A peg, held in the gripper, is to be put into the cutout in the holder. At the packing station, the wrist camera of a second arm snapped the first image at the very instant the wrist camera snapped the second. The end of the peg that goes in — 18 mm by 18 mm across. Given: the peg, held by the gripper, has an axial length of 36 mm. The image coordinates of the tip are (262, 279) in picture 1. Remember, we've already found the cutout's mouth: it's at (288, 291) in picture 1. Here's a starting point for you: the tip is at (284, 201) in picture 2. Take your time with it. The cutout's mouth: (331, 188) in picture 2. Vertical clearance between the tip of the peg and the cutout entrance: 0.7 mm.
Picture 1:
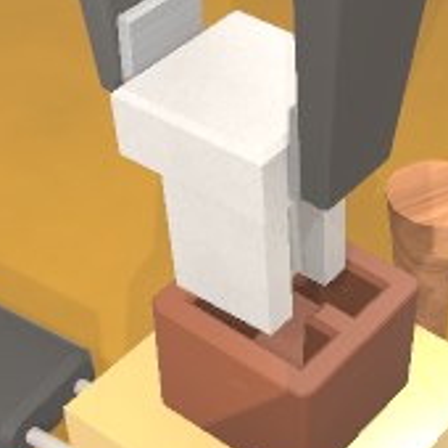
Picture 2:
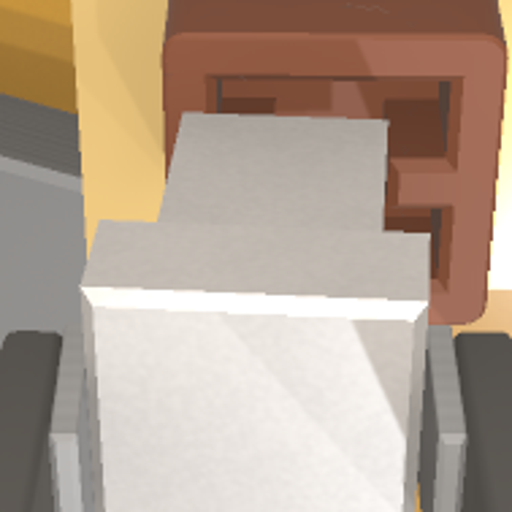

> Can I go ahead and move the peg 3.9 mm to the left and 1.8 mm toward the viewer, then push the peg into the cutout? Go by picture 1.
Not yet. That move goes the wrong way. Swing the peg's rear end 3° to the right and 2° toward the viewer, pivoting on its tip. Move the peg 3.9 mm to the right and 1.8 mm toward the viewer. Then push it straight in.
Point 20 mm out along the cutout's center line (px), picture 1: (289, 189)
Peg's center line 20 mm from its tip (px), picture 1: (254, 173)
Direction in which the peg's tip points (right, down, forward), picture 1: [-0.02, 0.69, 0.72]
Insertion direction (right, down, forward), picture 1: [-0.07, 0.66, 0.74]
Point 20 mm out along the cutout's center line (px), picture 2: (334, 311)
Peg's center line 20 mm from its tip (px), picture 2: (268, 325)
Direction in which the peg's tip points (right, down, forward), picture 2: [0.08, -0.60, 0.79]
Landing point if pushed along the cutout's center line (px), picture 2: (284, 197)
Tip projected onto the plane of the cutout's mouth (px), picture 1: (262, 282)
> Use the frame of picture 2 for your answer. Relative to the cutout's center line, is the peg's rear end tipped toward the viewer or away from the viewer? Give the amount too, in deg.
0°
